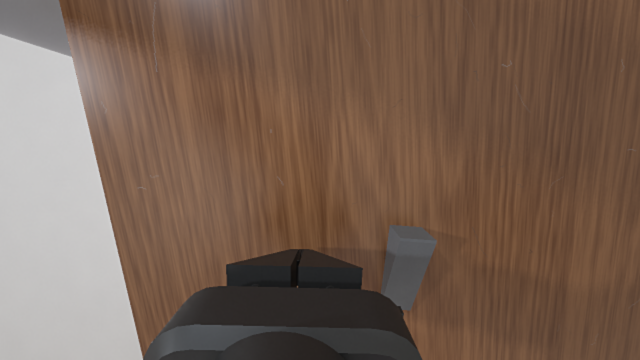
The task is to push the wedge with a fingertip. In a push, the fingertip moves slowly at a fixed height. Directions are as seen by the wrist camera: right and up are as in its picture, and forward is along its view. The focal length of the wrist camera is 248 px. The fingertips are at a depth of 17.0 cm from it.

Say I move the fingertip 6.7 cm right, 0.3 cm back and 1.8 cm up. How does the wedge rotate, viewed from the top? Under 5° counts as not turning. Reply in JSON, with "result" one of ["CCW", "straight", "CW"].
{"result": "CW"}

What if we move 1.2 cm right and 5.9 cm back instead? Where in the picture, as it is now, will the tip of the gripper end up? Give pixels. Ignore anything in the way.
(317, 303)

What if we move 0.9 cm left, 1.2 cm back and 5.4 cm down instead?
(286, 351)

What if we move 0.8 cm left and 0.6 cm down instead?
(289, 269)
